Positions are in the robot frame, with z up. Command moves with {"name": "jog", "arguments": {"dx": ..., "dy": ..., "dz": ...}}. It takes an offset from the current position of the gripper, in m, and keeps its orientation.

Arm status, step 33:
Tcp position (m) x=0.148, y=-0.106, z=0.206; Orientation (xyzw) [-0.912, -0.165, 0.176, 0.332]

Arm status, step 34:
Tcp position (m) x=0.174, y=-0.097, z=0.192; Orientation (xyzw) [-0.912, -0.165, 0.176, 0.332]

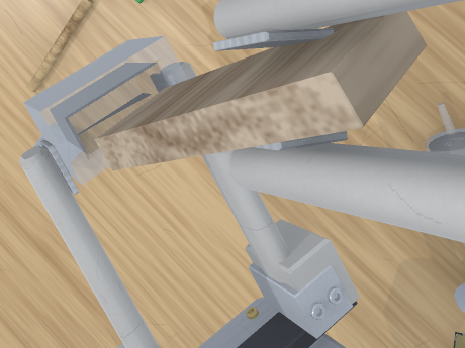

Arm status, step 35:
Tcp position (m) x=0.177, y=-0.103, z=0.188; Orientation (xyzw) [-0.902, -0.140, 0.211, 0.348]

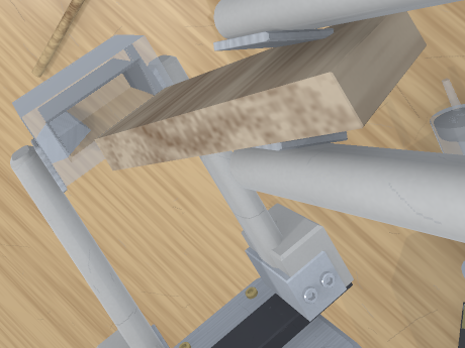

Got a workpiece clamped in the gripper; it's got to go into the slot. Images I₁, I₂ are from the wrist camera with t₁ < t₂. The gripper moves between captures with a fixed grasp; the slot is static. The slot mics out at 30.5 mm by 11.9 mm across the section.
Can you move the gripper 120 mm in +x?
{"name": "jog", "arguments": {"dx": 0.120, "dy": 0.000, "dz": 0.000}}
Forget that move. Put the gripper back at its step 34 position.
{"name": "jog", "arguments": {"dx": -0.003, "dy": 0.006, "dz": 0.004}}
